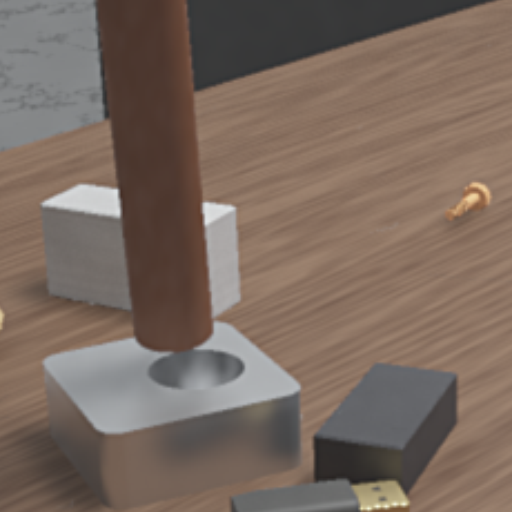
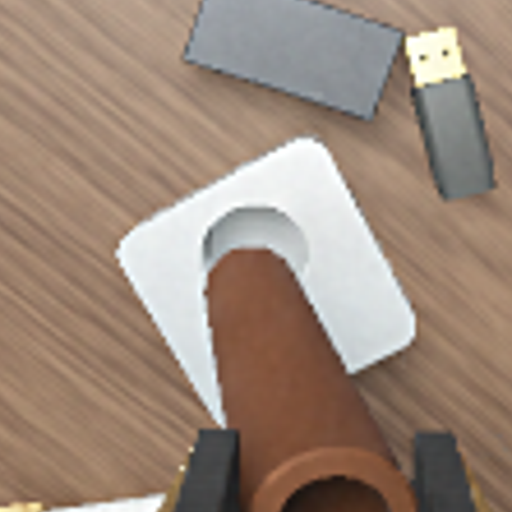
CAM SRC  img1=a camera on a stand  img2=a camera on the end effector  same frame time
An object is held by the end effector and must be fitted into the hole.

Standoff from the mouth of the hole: 10.7 mm
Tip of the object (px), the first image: [173, 331]
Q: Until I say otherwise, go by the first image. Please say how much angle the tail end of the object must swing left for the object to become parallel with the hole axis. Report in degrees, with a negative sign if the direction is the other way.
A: -1
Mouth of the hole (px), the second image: [254, 259]
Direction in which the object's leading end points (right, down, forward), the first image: [0.11, 0.87, 0.48]
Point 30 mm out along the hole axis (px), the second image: [244, 288]
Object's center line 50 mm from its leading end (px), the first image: [156, 159]
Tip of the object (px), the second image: [250, 291]
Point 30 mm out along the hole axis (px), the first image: [189, 262]
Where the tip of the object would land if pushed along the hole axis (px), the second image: [254, 281]
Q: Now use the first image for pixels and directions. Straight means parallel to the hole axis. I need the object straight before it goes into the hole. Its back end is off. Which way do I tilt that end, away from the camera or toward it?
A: Away from the camera.
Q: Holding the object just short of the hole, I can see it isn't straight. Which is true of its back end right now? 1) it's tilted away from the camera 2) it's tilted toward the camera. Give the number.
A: 2
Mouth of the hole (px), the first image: [196, 369]
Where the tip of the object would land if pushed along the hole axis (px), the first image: [176, 368]
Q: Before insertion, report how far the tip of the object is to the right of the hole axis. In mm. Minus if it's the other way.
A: -5.2
